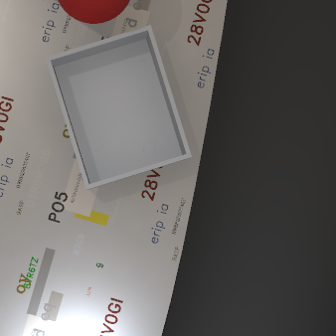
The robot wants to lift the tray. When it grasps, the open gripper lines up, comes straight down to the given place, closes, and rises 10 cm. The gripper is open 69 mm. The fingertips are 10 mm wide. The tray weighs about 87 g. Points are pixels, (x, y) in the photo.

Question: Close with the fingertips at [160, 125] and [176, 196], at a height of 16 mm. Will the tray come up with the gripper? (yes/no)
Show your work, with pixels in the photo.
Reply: Way in: clear.
The fingers overlap it by 19 mm from their tips.
Width at the pads: 4 mm
Once gripped, the pads press on it head-on.
Weight: about 87 g
Center of mass: [118, 110], 70 mm horizontally from the middle of where it's gripped
The pads can hold that.
Answer: yes
